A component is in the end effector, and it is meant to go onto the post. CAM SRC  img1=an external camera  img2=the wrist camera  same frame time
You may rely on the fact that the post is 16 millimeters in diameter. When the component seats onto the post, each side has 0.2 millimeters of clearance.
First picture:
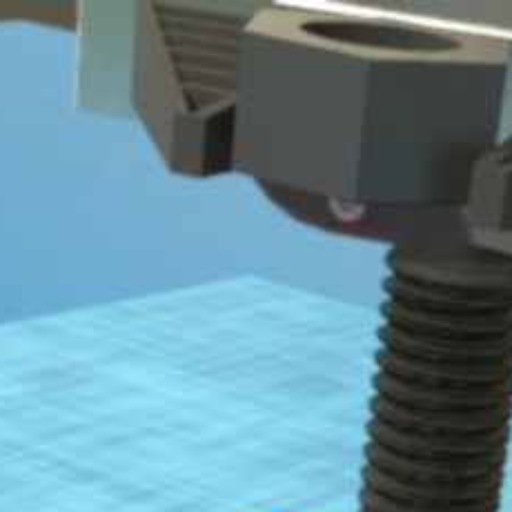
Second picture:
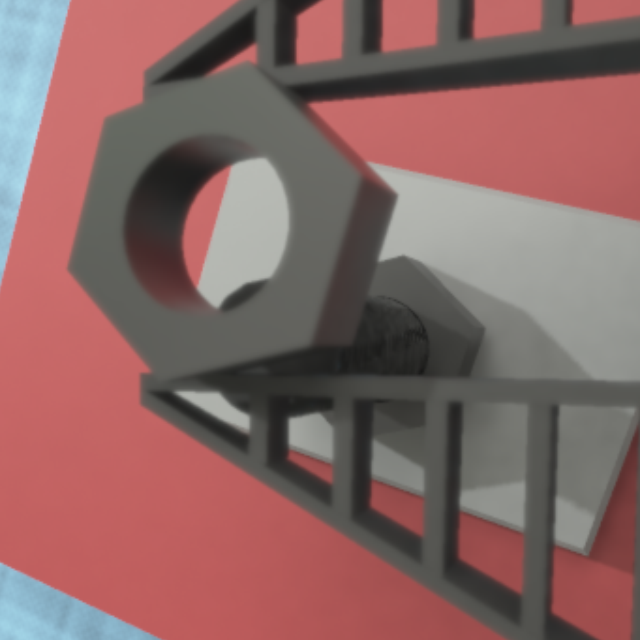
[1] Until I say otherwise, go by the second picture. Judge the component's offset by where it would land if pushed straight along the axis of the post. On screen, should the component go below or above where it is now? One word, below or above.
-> below
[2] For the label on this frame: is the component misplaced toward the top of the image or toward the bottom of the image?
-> Top
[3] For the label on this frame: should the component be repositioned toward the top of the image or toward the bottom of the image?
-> Bottom
